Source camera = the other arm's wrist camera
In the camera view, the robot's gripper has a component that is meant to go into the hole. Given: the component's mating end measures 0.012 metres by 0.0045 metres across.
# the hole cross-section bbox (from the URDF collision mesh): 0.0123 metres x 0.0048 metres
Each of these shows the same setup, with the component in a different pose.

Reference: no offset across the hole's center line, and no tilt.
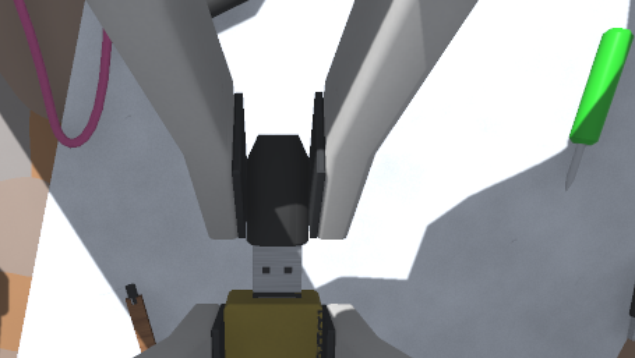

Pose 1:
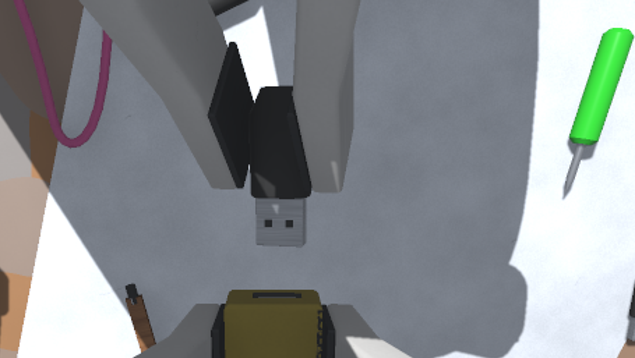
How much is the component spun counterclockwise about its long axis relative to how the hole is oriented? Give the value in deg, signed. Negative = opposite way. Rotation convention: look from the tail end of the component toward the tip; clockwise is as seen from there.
-15.8

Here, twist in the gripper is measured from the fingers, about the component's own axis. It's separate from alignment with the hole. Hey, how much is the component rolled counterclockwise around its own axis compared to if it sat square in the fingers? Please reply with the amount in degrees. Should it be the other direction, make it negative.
0.0

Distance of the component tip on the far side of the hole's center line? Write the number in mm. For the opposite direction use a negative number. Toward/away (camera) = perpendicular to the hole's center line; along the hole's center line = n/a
+5.8
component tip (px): (281, 244)
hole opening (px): (277, 295)
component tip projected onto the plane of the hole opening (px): (280, 289)

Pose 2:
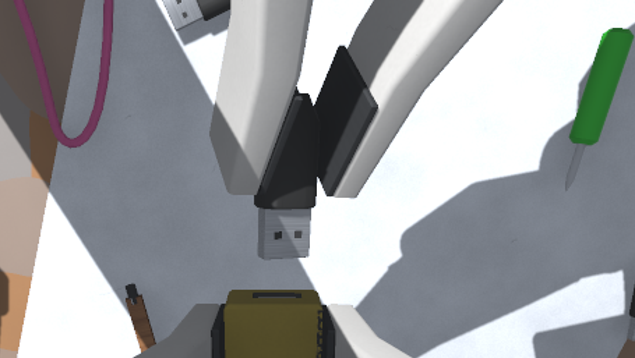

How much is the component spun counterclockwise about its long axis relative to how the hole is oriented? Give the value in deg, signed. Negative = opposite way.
+23.6

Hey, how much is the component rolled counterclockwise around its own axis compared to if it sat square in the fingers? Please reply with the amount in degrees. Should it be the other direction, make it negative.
+0.3

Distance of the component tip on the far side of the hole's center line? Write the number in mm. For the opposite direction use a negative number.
-0.8
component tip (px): (283, 256)
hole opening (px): (277, 295)
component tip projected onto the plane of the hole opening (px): (282, 296)

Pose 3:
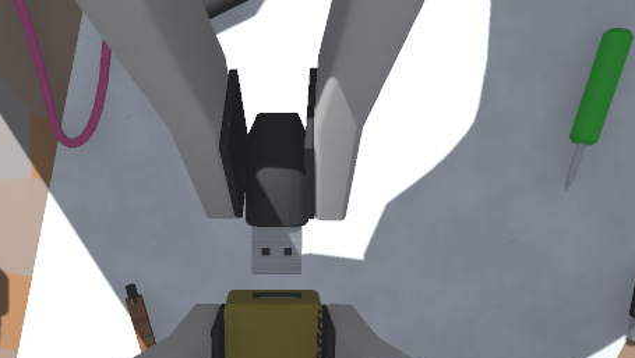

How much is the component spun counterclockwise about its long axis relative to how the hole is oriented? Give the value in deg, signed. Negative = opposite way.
0.0

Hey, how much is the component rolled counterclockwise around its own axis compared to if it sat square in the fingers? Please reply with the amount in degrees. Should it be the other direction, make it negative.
+5.9

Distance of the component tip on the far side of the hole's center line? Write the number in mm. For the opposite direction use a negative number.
+0.1
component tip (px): (276, 272)
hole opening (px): (277, 295)
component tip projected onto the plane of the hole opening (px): (276, 295)

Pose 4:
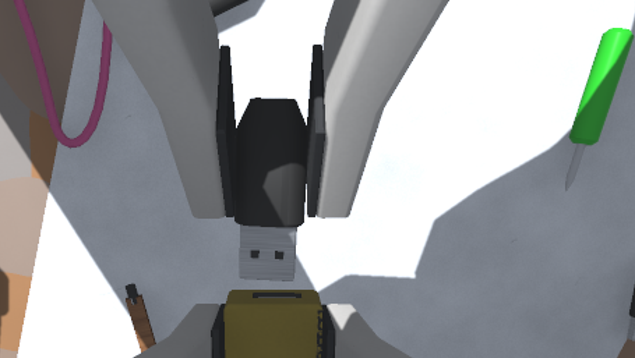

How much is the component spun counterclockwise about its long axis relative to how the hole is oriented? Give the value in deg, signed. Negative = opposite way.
-5.1

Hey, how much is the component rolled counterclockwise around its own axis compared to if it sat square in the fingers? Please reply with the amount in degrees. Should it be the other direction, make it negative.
-5.1

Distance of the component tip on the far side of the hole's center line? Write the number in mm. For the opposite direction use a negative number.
-15.1
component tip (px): (267, 278)
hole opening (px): (277, 295)
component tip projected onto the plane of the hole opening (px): (267, 313)

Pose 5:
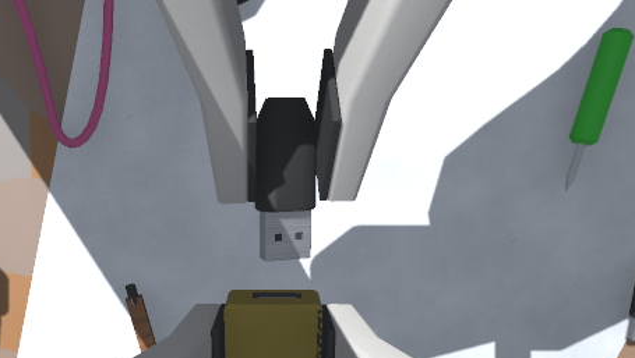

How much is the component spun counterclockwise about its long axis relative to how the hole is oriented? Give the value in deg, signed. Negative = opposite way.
+20.0

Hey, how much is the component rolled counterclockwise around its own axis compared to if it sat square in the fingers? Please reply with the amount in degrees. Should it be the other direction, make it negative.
+16.4

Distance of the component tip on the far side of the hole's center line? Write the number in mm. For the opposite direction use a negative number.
+1.7
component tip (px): (285, 258)
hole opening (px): (277, 295)
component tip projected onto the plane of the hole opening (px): (284, 293)

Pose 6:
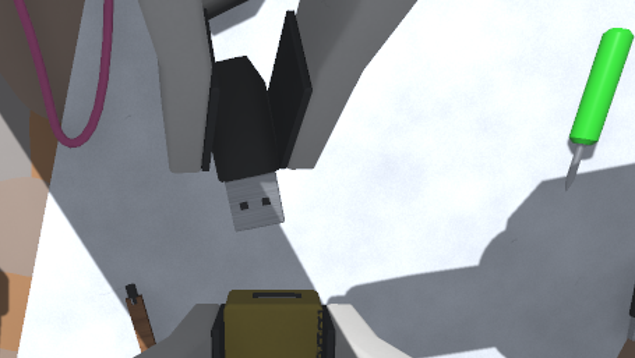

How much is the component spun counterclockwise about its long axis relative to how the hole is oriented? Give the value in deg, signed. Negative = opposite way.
-1.2

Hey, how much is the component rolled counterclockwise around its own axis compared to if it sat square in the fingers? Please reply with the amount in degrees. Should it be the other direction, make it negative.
-15.6

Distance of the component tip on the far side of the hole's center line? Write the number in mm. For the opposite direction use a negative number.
+0.1
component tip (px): (260, 225)
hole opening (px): (277, 295)
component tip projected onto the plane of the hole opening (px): (260, 295)
